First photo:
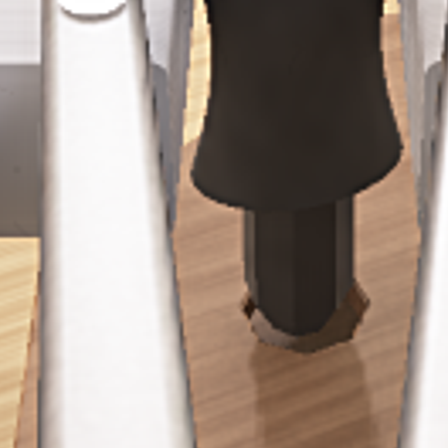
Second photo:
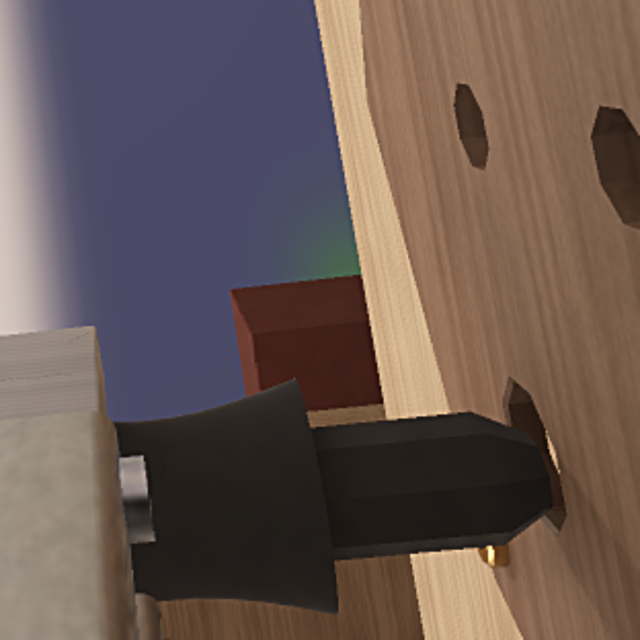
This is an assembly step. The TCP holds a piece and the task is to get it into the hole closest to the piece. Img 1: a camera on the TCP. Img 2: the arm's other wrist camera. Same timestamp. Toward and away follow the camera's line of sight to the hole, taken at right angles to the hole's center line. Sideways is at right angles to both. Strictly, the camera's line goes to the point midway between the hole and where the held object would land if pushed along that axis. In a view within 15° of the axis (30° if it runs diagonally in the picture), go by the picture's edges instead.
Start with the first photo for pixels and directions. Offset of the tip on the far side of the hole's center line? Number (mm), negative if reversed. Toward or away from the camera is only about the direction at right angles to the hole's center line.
-1
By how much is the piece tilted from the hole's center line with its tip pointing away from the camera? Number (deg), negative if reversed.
0
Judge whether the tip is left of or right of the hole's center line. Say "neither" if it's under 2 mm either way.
neither
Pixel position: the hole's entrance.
(304, 304)
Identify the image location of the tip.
(299, 313)
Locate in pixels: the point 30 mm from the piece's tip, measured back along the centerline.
(297, 66)
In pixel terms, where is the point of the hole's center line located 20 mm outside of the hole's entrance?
(305, 146)
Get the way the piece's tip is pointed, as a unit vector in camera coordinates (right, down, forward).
[-0.01, 0.85, 0.52]
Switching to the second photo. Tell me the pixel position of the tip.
(537, 472)
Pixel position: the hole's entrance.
(532, 454)
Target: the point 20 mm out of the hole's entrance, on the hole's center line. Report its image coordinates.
(307, 476)
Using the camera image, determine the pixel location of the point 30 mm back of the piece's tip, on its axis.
(198, 504)
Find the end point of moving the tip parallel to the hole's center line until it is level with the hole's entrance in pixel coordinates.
(539, 471)
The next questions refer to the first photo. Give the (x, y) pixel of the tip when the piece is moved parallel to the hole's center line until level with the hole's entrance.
(299, 315)
